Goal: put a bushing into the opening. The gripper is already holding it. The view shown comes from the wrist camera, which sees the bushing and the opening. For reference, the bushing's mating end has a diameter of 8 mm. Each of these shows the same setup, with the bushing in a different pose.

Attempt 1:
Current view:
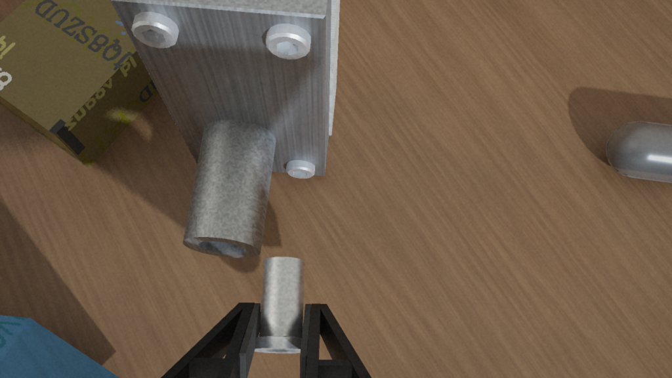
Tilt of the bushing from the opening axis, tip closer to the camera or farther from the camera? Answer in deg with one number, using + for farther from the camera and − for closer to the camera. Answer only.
1
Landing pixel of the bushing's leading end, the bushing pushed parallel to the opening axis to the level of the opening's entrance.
(285, 253)
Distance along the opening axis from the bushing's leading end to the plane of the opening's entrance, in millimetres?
1.6 mm

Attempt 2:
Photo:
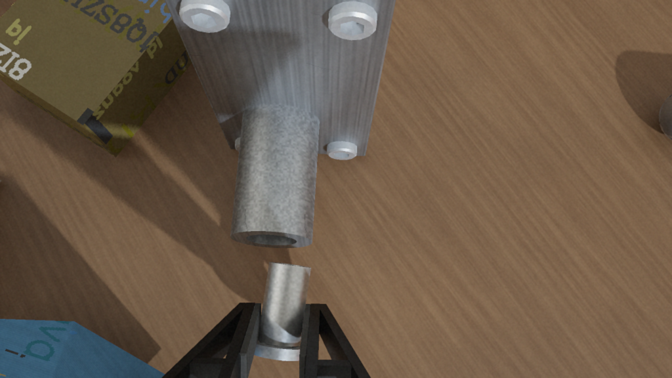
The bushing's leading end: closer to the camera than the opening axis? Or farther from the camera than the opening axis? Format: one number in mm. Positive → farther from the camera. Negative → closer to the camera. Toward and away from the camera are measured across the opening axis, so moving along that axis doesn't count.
3.3
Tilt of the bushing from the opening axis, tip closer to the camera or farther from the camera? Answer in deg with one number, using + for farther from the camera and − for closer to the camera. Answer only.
-11
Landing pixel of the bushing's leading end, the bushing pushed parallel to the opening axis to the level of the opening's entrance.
(291, 244)
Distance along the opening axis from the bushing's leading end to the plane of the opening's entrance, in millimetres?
3.8 mm
